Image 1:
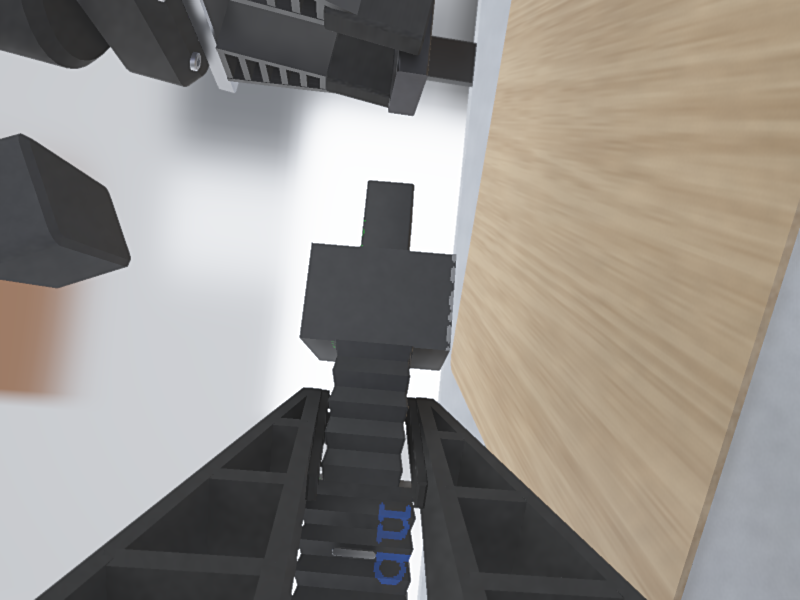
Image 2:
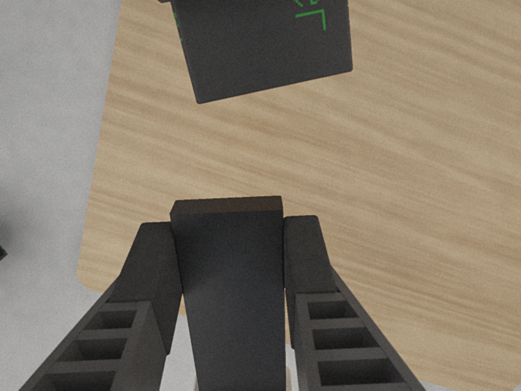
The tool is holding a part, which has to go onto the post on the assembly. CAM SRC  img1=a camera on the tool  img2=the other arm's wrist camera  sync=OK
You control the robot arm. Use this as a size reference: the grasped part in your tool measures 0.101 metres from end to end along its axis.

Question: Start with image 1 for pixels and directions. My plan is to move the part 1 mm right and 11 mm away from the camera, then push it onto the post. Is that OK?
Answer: No. That move goes the wrong way. Tilt the part's tail end 8° away from the camera, pivoting on its leading end. Roll it 7° clockwise, as seen from its tail end. Move the part 1 mm right and 11 mm towards the camera. Then guide it straight on.
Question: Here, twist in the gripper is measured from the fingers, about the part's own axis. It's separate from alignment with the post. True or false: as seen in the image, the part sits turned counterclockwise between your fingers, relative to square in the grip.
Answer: True
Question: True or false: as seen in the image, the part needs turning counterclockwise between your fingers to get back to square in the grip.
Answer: False
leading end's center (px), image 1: (391, 204)
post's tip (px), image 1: (406, 95)
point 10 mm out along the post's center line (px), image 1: (402, 132)
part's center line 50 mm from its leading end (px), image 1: (374, 386)
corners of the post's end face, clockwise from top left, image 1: (397, 70), (428, 75), (413, 116), (387, 112)
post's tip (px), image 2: (227, 204)
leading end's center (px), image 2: (271, 84)
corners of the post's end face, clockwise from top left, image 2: (175, 199), (281, 195), (283, 209), (168, 214)
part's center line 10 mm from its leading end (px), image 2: (262, 30)
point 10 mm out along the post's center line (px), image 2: (223, 163)
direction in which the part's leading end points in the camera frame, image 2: [0.18, 0.89, 0.42]
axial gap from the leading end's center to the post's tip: 27 mm
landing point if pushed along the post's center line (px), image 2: (274, 202)
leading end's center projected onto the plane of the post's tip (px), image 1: (401, 112)
